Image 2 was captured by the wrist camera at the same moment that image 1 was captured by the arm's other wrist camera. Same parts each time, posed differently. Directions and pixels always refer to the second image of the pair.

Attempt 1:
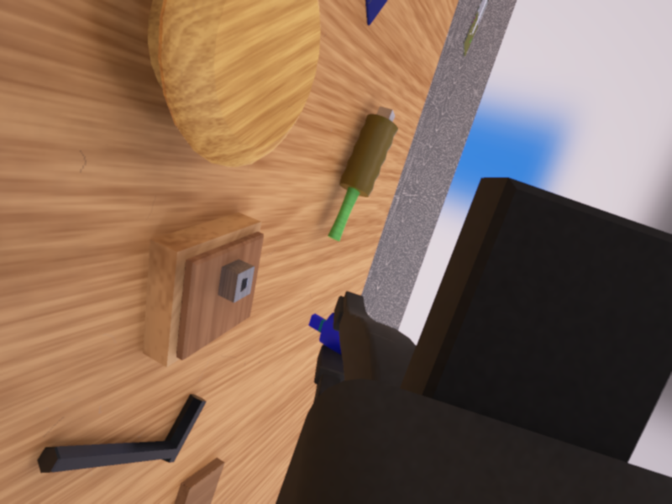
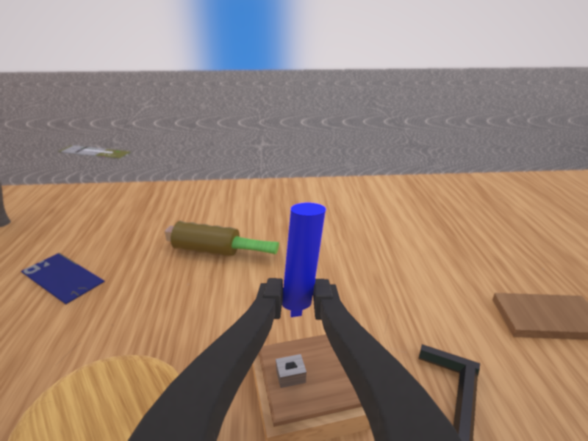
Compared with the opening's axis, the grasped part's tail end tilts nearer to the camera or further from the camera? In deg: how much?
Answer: Nearer, 1°
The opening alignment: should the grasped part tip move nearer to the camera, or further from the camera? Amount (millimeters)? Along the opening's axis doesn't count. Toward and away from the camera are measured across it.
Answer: Nearer, 3 mm
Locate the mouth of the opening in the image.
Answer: (290,365)
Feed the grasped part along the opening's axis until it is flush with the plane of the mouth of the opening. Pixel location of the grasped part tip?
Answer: (295,360)
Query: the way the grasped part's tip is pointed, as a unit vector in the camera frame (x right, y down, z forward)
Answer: [-0.09, 0.85, 0.53]

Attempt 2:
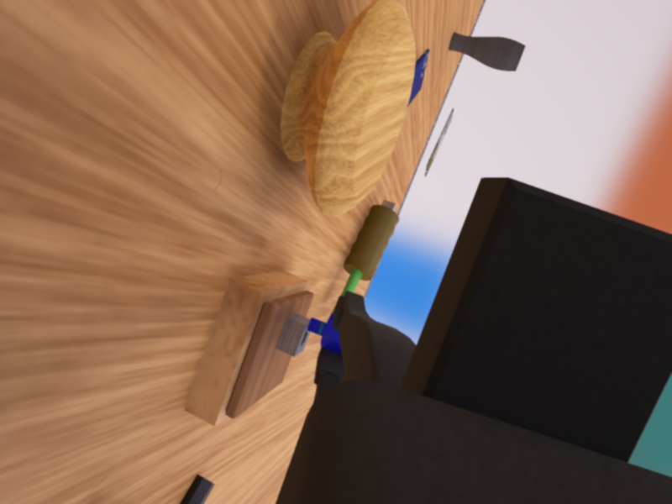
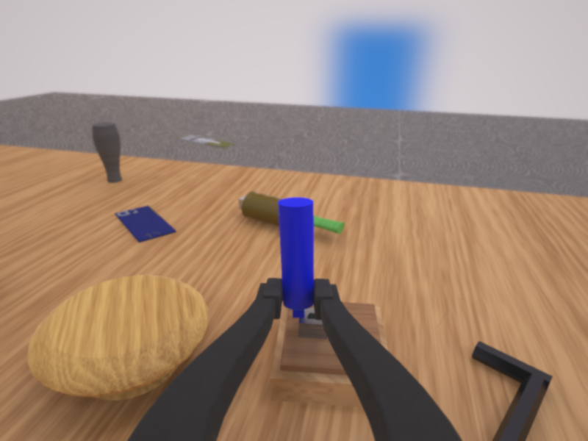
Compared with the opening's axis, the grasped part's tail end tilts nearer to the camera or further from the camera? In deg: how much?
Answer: Nearer, 1°
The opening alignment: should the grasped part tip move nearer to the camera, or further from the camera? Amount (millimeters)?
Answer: 0 mm
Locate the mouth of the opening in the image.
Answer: (313,315)
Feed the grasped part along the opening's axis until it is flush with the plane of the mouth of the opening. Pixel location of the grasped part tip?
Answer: (298,316)
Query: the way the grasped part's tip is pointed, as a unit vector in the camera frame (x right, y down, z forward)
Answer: [0.02, 0.90, 0.44]

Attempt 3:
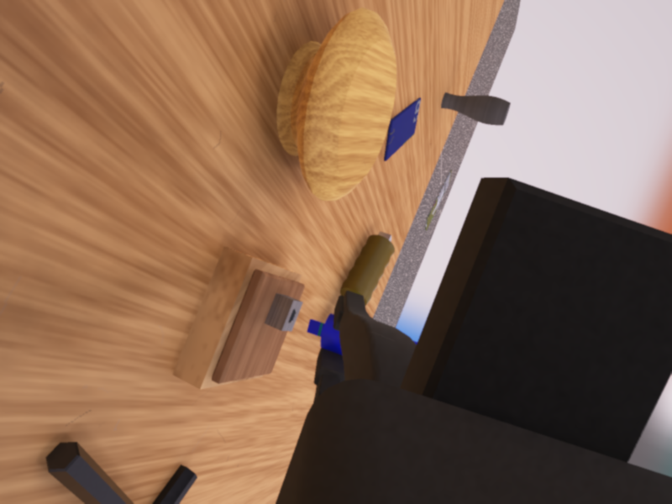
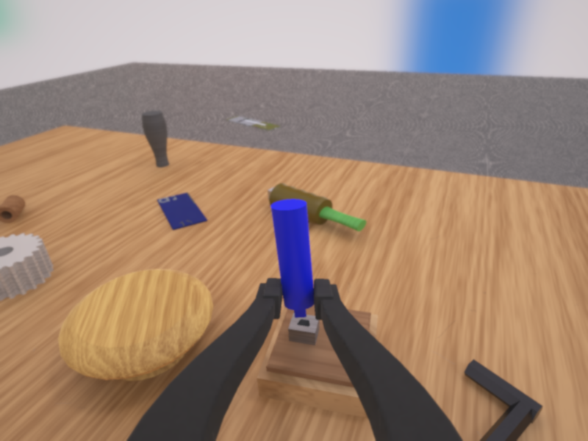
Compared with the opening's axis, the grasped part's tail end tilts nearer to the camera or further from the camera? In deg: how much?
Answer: Further, 2°
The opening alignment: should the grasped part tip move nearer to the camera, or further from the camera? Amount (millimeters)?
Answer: Further, 5 mm
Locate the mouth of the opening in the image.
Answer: (304,322)
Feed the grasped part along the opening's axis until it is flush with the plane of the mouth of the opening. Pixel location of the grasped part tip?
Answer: (301,331)
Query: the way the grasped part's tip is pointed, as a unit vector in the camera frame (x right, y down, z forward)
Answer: [0.09, 0.88, 0.47]
